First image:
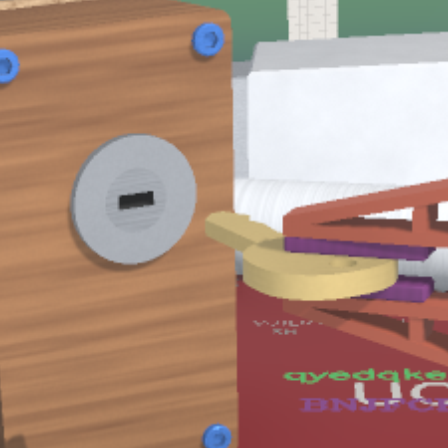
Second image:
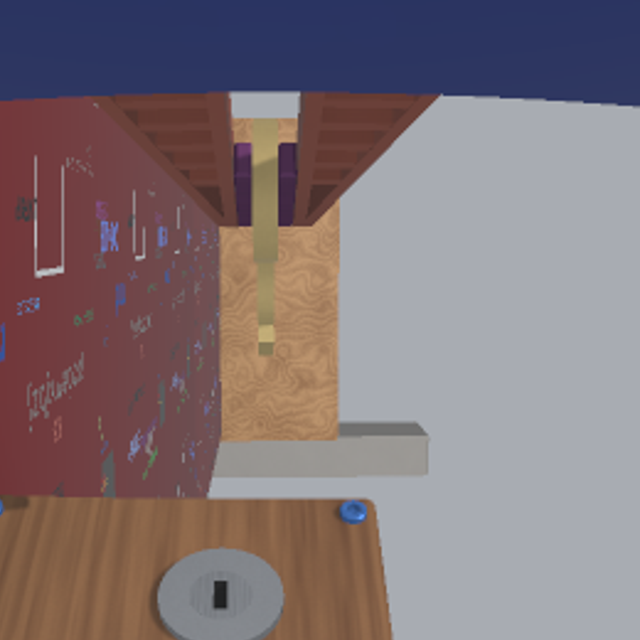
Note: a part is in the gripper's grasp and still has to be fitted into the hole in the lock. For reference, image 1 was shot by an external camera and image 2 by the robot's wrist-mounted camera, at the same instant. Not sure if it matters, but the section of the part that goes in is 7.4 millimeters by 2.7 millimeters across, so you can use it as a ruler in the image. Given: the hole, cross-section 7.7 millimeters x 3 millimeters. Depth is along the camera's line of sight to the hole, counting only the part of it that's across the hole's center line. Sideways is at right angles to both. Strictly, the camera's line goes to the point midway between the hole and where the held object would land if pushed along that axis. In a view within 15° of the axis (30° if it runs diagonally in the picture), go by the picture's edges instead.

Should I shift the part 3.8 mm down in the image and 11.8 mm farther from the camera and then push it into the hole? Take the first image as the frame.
Not yet. Swing the part's rear end 2.9 deg closer to the camera, pivoting on its leading end. Then make that move, and slide it straight in.
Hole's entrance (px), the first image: [136, 200]
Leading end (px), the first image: [217, 220]
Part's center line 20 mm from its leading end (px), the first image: [278, 247]
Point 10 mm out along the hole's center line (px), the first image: [154, 210]
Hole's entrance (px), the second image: [220, 594]
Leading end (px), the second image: [265, 351]
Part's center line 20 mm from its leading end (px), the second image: [265, 254]
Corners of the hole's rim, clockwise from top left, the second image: [214, 580], [228, 580], [227, 608], [212, 608]
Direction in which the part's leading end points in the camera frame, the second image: [0.00, 0.79, 0.62]
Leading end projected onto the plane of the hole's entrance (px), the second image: [266, 567]
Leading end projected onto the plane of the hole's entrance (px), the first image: [98, 158]
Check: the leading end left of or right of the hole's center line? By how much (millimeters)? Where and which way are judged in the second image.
10.1 mm right
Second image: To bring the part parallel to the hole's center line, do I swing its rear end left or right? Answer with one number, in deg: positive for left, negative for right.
-0.2
